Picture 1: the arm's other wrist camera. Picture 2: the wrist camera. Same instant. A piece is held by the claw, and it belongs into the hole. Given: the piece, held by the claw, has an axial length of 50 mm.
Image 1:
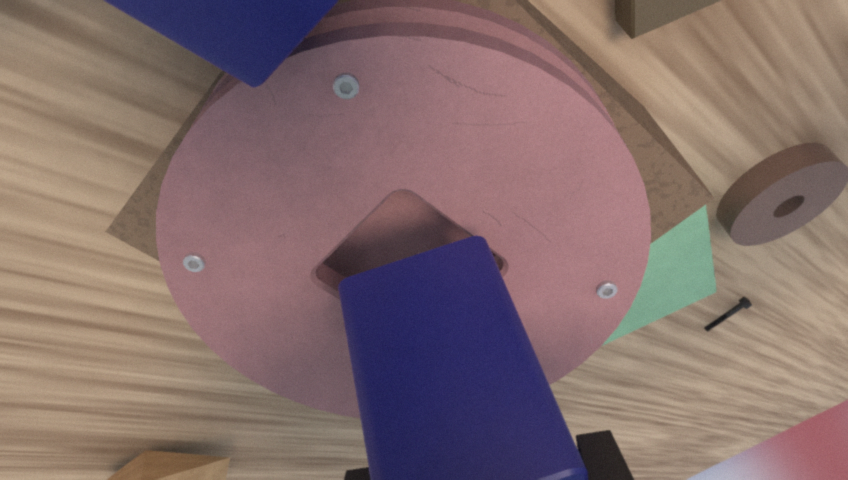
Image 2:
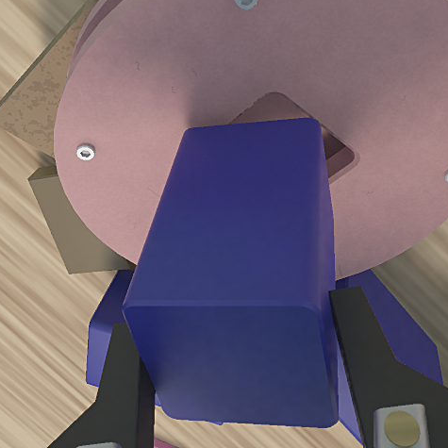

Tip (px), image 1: (426, 302)
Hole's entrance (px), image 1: (409, 272)
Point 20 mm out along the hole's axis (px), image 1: (408, 339)
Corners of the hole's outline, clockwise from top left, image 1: (309, 277), (401, 187), (509, 267), (415, 341)
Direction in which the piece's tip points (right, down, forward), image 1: [-0.22, -0.67, 0.71]
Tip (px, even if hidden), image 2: (259, 176)
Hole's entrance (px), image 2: (270, 163)
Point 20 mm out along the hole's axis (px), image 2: (282, 226)
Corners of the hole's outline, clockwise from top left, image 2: (180, 168), (273, 91), (360, 159), (267, 224)
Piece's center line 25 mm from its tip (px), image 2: (248, 255)
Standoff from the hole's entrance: 7 mm
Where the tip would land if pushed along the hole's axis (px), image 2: (256, 156)
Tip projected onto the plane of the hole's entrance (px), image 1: (425, 280)
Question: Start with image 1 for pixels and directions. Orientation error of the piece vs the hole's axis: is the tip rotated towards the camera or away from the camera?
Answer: Towards
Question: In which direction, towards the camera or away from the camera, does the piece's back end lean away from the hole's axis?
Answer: Away
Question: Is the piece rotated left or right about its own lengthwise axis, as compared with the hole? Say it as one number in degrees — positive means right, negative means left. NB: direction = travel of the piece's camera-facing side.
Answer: 34
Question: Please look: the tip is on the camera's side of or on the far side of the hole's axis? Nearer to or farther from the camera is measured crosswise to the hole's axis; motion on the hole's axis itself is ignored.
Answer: Far side
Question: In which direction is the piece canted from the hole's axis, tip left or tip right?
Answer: Left
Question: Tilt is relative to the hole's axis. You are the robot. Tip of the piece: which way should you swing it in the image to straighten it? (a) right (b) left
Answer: a
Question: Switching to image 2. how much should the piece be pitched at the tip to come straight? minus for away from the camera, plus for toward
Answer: +8°
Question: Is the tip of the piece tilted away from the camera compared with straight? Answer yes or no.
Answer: yes
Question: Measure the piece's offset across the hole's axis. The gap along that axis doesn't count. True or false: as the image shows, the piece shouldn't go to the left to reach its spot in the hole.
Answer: True
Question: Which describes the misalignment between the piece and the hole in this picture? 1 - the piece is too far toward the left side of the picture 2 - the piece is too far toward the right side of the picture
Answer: 1
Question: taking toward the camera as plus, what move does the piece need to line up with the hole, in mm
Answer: -3 mm
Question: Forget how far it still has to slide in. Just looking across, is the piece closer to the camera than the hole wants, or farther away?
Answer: closer
